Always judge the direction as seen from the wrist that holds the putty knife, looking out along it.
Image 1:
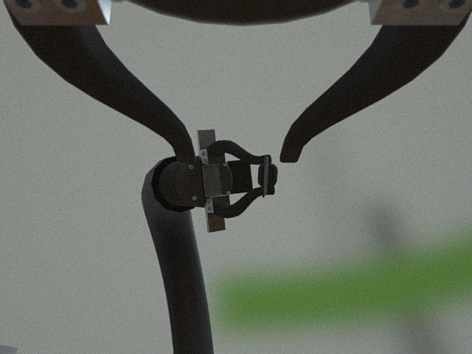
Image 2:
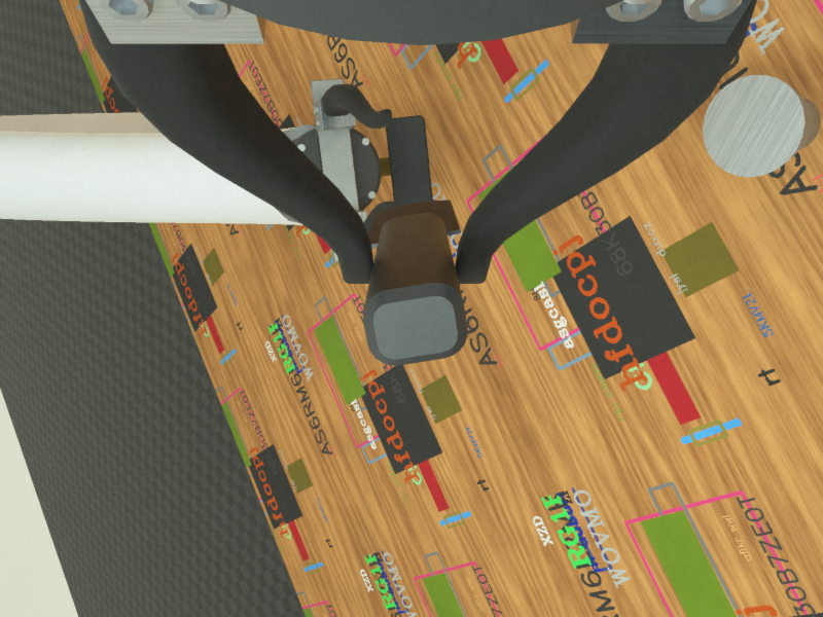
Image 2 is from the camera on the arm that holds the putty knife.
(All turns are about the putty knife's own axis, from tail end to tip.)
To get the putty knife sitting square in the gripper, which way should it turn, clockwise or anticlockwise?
clockwise
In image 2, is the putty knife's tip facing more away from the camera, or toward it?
away
